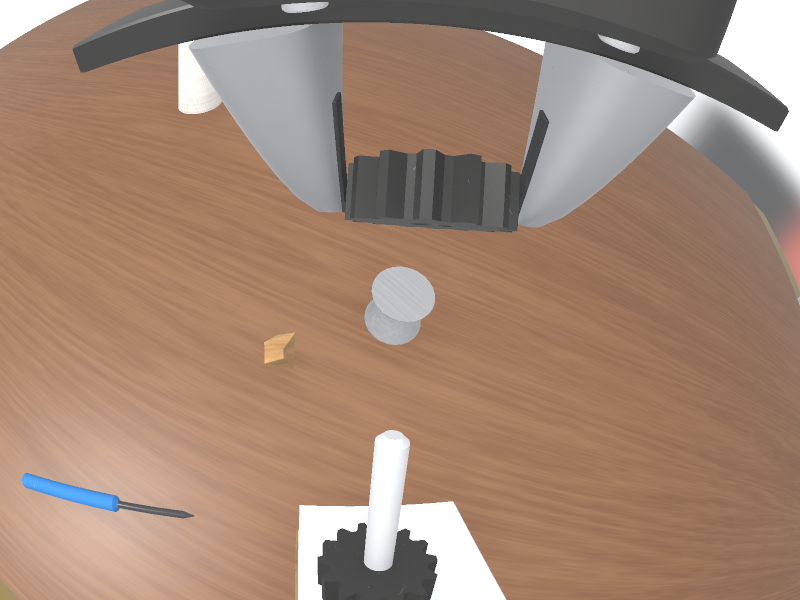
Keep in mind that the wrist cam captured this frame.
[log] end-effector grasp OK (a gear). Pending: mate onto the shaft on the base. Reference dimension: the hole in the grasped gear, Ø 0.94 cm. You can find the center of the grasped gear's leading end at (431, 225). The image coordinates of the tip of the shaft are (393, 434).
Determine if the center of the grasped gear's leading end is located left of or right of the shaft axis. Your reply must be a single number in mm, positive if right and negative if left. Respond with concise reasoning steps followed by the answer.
Leading end at (431, 225), shaft at (393, 434)
Gap along the axis ≈ 52.4 mm
Pushed straight on, it lands at (405, 437)
Its miss has a component of 12.5 px right
Scale that way ≈ 3.95 px/mm
Offset = 12.5 / 3.95 = 3.2 mm
=> 3.2

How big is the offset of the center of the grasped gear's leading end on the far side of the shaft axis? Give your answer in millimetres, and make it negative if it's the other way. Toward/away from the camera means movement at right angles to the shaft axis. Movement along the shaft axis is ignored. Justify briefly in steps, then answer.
Leading end at (431, 225), shaft at (393, 434)
Gap along the axis ≈ 52.4 mm
Pushed straight on, it lands at (405, 437)
Its miss has a component of 1.6 px towards the camera
Scale that way ≈ 1.89 px/mm
Offset = 1.6 / 1.89 = 0.8 mm
=> -0.8

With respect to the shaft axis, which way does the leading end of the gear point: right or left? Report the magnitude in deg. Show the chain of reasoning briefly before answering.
Leading end at (431, 225)
10 mm back along its center line: (433, 181)
If it were straight, that would be at (435, 181)
The difference has a component of 1.9 px left
At about 4.46 px/mm, that's 1.9 / 4.46 = 0.4 mm
Its tail end leans asin(0.4 / 10) = 2° that way, so its leading end points right
=> Right, 2°

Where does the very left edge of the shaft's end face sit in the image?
(383, 433)

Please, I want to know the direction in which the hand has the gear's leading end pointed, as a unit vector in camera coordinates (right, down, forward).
[-0.06, 0.99, 0.16]
